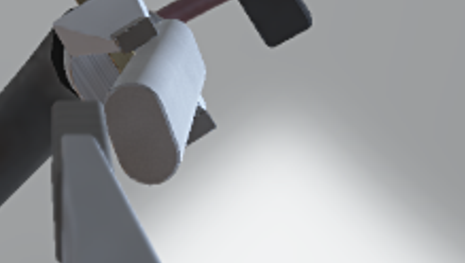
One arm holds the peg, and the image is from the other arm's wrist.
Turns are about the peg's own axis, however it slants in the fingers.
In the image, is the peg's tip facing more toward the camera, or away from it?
toward

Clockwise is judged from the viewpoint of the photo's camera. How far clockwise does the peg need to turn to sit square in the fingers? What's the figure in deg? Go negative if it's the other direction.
-11.2
